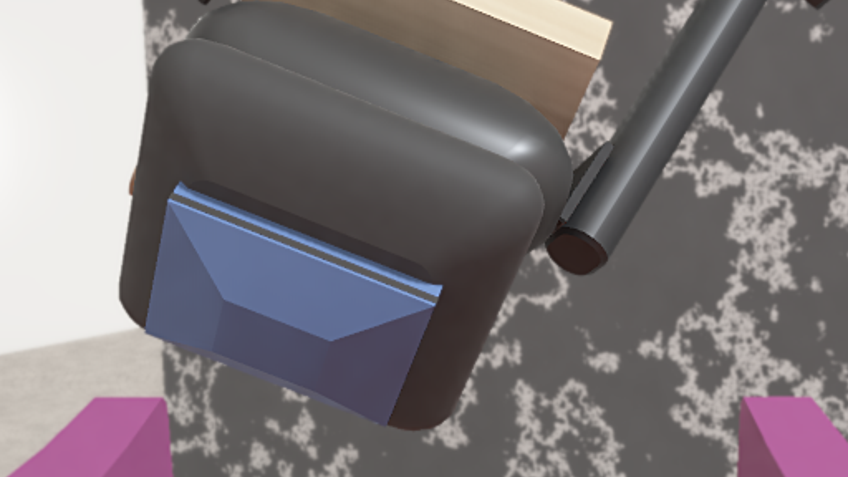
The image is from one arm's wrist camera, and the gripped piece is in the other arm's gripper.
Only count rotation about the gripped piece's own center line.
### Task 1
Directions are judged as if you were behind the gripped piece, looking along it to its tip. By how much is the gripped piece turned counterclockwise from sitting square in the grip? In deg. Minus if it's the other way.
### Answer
-13.5

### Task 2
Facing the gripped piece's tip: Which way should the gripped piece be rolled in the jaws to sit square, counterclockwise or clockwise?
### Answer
clockwise

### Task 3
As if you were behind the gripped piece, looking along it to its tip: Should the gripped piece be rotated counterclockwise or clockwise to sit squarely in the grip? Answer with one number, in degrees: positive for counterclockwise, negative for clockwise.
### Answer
13.5

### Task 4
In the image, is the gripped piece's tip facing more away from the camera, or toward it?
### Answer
toward

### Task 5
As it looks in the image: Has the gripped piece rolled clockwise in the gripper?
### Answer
no
